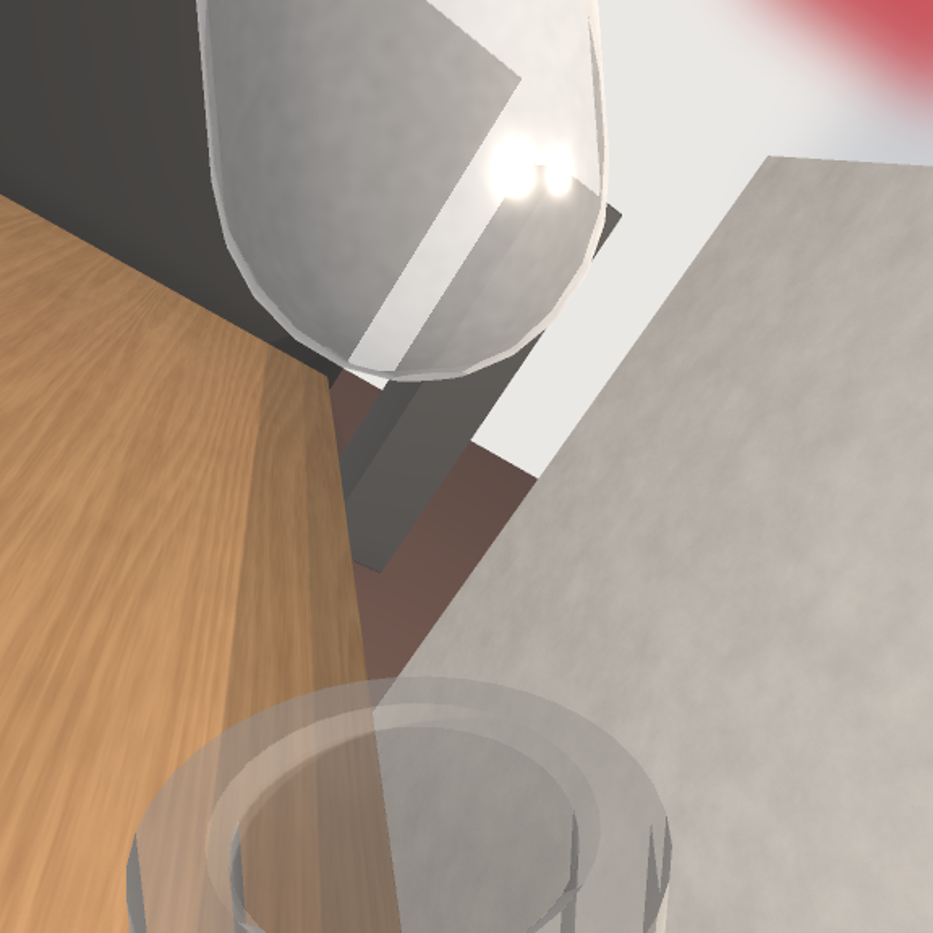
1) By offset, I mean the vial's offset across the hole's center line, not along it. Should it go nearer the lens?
No

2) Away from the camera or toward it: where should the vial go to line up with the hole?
Away from it

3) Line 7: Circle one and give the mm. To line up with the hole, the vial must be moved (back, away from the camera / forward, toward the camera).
Back, away from the camera, 5 mm

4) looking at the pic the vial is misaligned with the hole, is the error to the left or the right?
to the right

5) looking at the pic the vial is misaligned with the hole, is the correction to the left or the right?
to the left

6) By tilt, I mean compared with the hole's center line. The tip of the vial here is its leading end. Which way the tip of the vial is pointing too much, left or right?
It points too much to the right.

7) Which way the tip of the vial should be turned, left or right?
It should be turned to the left.

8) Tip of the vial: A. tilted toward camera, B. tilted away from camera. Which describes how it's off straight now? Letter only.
A
